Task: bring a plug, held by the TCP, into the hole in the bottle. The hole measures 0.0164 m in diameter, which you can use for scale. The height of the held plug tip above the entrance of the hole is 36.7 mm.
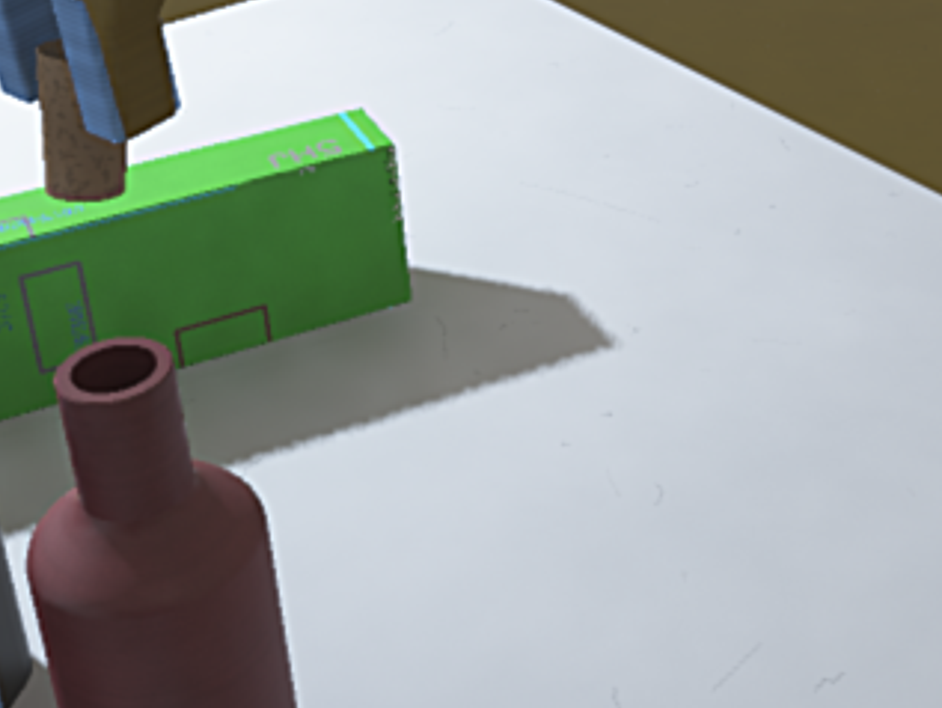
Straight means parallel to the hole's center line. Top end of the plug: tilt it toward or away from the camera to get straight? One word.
toward
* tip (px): (85, 189)
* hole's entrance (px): (113, 368)
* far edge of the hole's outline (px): (109, 346)
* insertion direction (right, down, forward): [0.06, 0.90, 0.44]
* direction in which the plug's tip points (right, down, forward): [-0.07, 0.95, 0.29]
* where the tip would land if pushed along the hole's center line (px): (118, 358)
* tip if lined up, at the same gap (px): (80, 198)
